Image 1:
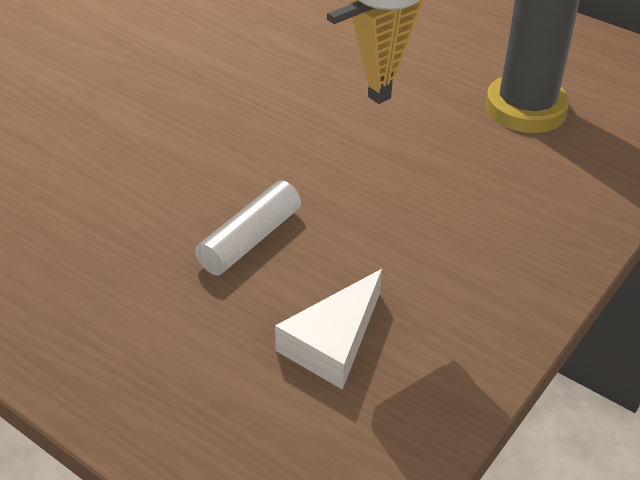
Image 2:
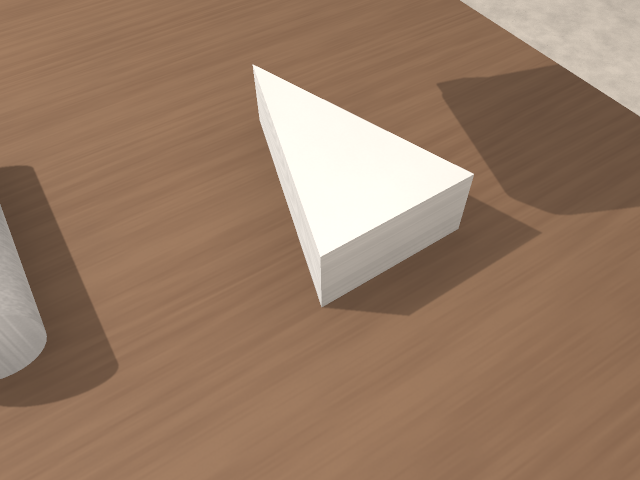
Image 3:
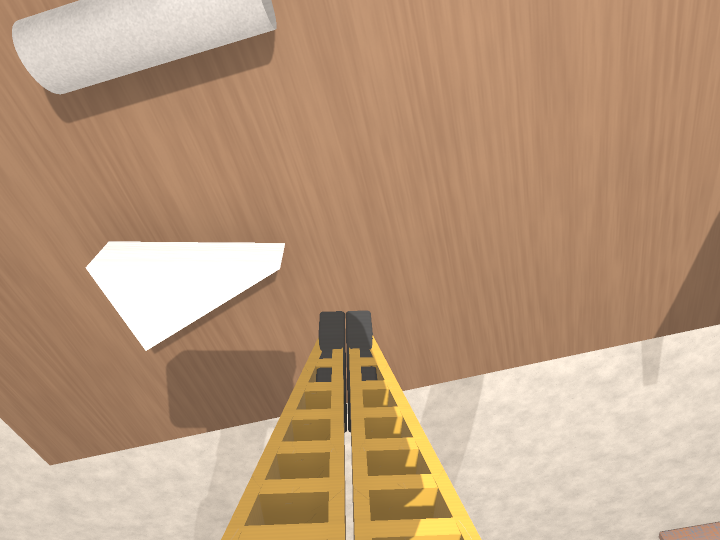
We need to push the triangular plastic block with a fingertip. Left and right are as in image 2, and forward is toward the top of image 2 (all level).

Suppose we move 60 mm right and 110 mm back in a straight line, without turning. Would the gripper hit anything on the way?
No
